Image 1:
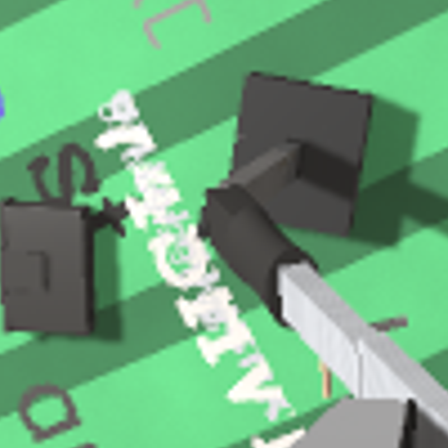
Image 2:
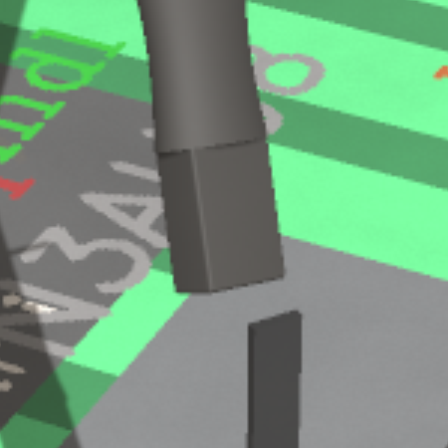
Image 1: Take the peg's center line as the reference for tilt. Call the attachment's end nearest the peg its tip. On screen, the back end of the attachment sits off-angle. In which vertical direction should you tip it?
Up

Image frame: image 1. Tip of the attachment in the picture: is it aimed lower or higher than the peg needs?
higher

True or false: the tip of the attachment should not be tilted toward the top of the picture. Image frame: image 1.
True

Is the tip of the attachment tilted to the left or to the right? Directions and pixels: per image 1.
The tip is tilted to the left.

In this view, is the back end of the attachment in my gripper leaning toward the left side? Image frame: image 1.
No

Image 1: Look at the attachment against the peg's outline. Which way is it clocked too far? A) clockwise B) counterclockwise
B

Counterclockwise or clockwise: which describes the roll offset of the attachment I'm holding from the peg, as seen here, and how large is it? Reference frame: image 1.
Counterclockwise, 14.3°.

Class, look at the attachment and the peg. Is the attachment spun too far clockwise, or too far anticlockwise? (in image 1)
anticlockwise

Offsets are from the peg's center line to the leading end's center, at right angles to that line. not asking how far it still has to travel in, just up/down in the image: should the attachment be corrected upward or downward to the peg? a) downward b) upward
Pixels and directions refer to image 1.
a

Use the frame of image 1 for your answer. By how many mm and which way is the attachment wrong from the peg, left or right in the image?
4.2 mm right
